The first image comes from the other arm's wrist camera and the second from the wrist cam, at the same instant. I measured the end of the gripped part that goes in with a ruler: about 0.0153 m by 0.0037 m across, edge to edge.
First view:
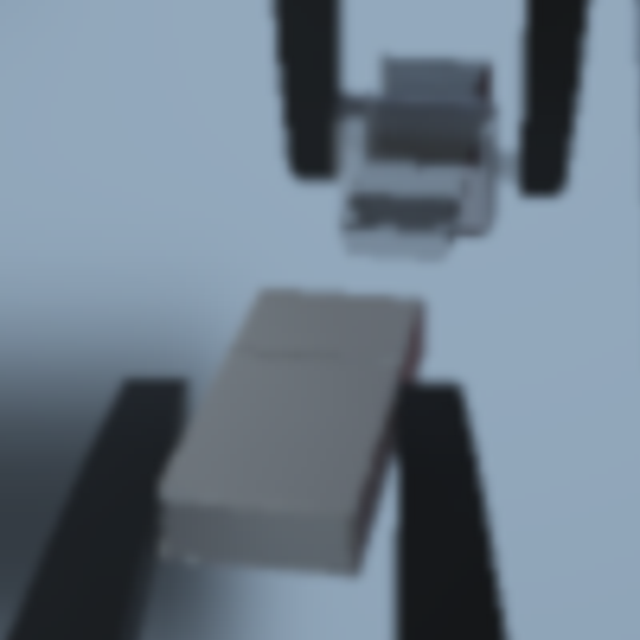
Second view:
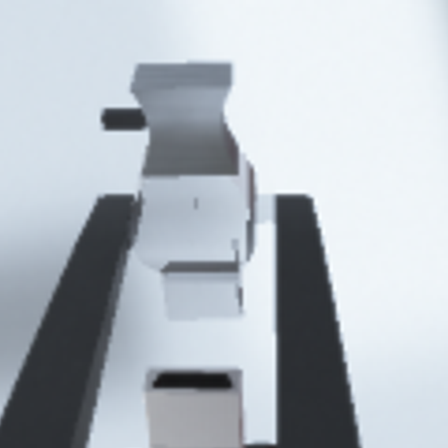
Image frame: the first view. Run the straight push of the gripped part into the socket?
No. Swing the gripped part's back end 3° right and 2° to the far side, pivoting on its tip. Shift the gripped part 2.9 mm left and 2.9 mm to the far side. Then push it straight in.

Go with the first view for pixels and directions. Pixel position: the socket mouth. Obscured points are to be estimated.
(341, 324)

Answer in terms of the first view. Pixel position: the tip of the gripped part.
(395, 247)

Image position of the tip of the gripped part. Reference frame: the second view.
(205, 314)

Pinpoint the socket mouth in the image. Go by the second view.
(193, 380)

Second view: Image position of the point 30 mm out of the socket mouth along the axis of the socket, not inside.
(185, 264)

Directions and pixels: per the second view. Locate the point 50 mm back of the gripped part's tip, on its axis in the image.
(184, 93)

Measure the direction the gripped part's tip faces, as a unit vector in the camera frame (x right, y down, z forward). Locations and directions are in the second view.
[0.04, 0.94, 0.34]

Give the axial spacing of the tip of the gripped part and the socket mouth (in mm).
19.0 mm

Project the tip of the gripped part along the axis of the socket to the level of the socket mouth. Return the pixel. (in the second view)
(210, 386)

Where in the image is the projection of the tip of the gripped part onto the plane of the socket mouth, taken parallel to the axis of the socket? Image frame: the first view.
(371, 313)

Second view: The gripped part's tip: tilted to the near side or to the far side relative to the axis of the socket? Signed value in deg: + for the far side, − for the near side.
3

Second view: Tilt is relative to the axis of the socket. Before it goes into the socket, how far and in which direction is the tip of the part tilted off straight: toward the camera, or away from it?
3° away from the camera
